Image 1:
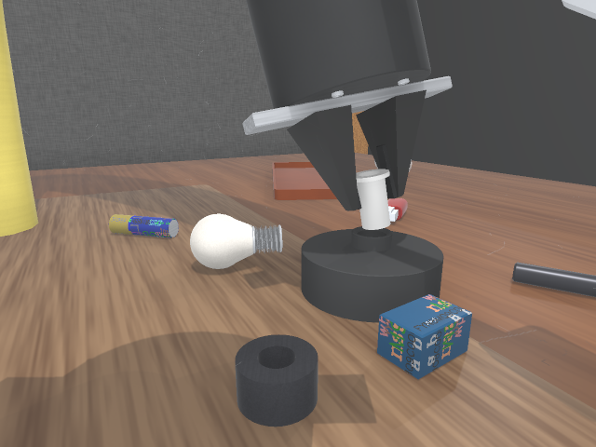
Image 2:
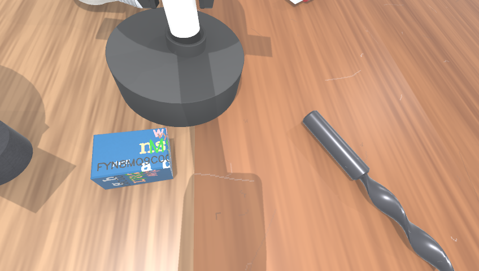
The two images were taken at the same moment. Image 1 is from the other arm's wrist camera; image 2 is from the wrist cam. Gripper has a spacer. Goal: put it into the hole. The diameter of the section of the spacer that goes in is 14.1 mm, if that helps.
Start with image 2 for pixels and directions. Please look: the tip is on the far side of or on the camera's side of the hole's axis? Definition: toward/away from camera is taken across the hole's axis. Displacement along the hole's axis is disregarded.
camera's side

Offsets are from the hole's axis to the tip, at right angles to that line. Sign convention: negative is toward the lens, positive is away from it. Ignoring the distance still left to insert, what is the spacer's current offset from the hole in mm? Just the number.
-3.4

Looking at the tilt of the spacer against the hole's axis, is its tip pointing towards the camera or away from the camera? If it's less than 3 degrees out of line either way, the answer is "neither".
towards

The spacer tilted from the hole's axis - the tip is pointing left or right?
right

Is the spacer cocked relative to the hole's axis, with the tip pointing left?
no
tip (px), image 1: (376, 225)
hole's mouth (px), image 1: (371, 231)
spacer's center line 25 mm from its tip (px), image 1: (369, 176)
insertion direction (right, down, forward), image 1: [0.00, 0.96, 0.28]
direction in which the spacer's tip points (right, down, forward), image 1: [0.18, 0.94, 0.28]
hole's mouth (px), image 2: (185, 31)
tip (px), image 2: (185, 28)
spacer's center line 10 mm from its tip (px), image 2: (180, 8)
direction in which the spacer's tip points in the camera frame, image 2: [-0.01, 0.52, 0.85]
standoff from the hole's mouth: 4.2 mm
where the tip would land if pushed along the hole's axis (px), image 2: (185, 36)
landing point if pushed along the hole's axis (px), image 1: (375, 233)

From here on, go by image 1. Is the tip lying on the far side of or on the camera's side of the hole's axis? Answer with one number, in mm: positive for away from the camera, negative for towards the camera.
-2.7

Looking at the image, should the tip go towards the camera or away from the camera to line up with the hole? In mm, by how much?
away, 2.7 mm
